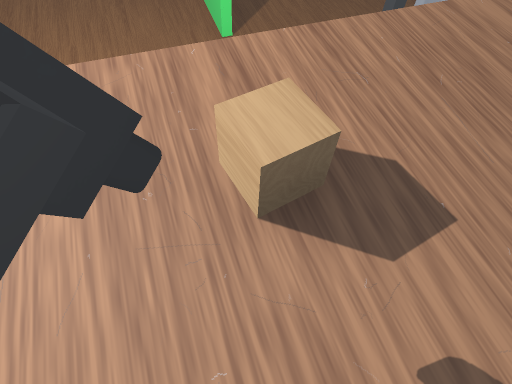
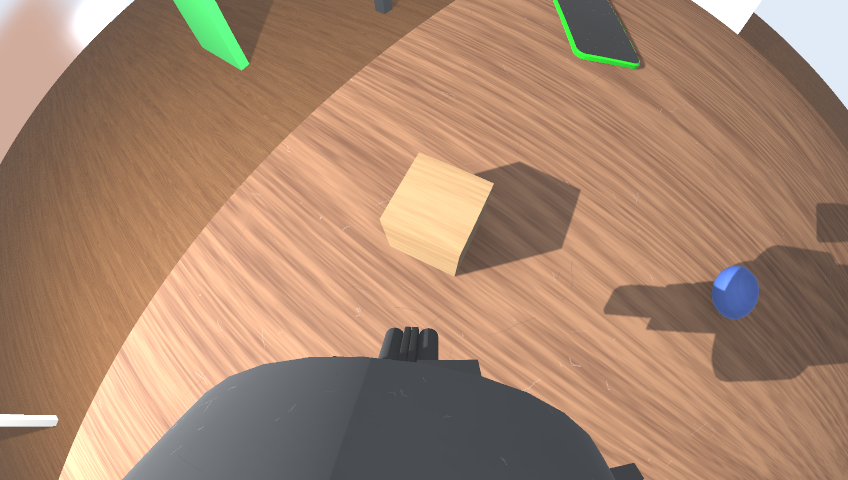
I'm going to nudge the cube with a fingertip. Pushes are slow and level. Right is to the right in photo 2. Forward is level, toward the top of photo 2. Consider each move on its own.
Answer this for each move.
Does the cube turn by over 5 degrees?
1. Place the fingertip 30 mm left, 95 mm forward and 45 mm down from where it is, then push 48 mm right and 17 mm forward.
Yes
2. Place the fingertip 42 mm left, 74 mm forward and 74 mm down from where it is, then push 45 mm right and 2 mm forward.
Yes
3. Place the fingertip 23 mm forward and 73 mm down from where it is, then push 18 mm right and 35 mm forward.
Yes
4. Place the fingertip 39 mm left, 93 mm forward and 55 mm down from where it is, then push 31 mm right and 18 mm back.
Yes
